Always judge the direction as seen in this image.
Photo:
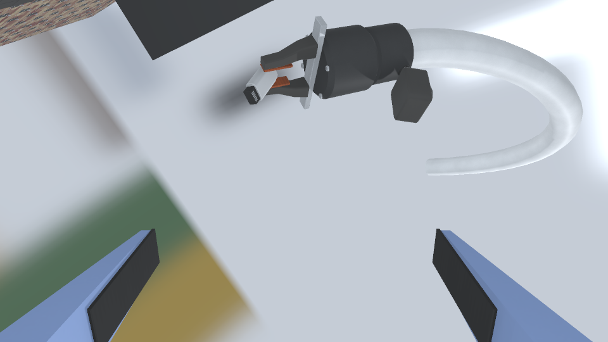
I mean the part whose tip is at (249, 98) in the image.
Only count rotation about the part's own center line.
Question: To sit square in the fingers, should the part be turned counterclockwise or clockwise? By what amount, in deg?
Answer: Clockwise, 30°
